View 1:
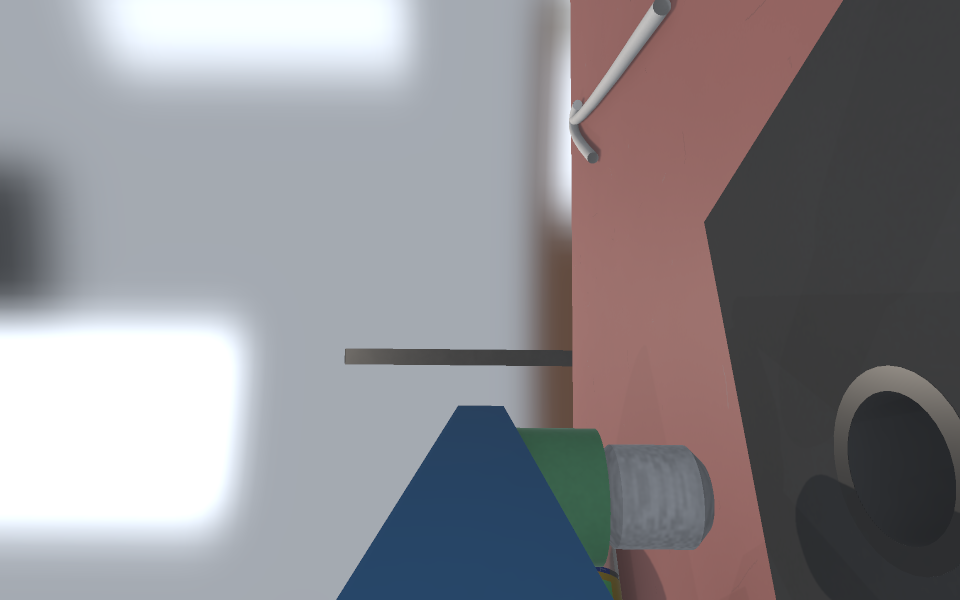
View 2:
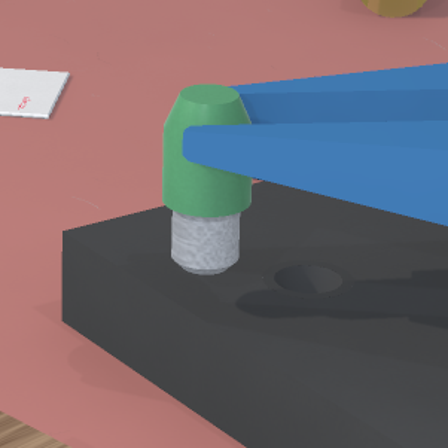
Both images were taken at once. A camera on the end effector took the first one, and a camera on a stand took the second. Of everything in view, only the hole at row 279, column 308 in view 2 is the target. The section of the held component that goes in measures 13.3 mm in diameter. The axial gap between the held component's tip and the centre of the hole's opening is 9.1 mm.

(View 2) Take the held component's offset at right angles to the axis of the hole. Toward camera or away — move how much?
15.5 mm away from the camera.
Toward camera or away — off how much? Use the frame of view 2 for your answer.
15.5 mm toward the camera.
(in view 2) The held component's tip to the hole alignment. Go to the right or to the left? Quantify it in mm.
right, 20.7 mm
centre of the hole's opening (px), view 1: (895, 466)
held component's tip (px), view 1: (700, 496)
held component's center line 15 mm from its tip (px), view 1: (588, 495)
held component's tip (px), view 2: (204, 264)
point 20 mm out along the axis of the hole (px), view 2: (311, 188)
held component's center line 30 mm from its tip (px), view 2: (208, 123)
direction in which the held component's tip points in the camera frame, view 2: [0.00, 0.95, 0.32]
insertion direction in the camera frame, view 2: [0.00, 0.95, 0.32]
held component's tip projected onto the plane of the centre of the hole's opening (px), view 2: (203, 307)
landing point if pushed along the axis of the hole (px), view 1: (768, 496)
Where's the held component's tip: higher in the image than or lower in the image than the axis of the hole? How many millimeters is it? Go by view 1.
lower, 3.3 mm
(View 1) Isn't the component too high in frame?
No
